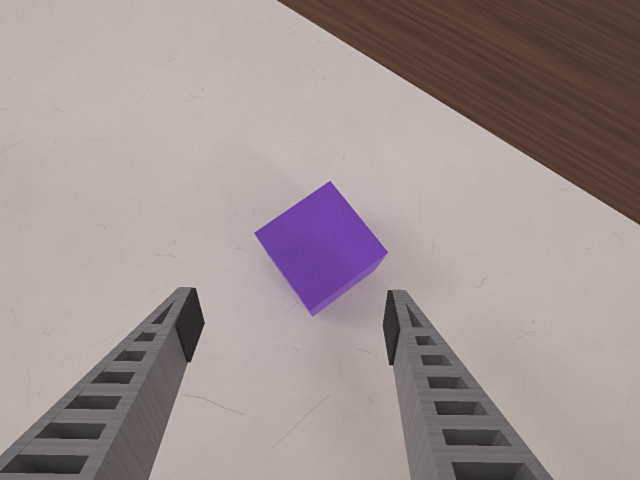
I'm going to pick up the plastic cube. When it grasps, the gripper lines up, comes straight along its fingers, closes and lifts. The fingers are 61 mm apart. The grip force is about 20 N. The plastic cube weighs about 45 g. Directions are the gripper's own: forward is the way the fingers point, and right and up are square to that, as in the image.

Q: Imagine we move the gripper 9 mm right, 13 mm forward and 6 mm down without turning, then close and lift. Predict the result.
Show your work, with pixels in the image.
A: Open fingertips: (238, 292) and (402, 294)
Their height above the table: 35 mm
Way in: clear.
The fingers overlap it by 6 mm from their tips.
They meet a corner or a slope.
That's too steep for friction to hold.
Answer: It slips out of the fingers as they lift.
